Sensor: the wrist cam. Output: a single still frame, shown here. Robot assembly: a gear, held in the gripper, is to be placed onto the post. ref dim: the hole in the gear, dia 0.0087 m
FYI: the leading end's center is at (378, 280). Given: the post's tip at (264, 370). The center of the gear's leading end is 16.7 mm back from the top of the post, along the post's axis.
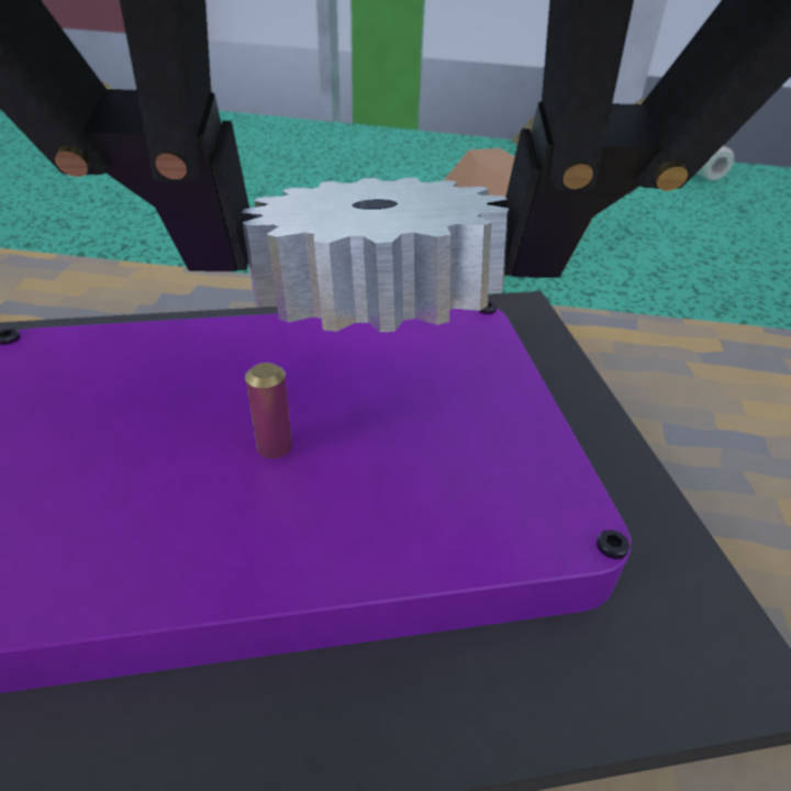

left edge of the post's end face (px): (251, 371)
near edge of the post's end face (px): (264, 378)
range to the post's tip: 12.6 cm
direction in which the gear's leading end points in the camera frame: [0.03, 0.86, 0.51]
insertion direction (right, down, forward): [-0.03, 0.77, 0.63]
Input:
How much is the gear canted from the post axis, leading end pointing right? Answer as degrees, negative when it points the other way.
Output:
2
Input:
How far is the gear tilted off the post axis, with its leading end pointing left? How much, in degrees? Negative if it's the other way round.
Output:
-2
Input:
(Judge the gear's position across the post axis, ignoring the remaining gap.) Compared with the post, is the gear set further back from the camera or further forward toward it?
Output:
Further back
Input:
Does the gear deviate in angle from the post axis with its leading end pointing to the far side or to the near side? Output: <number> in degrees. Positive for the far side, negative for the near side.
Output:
-9
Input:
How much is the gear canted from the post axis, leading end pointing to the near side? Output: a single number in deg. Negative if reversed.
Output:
9
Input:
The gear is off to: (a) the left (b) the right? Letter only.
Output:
b
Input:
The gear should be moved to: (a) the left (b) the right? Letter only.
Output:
a
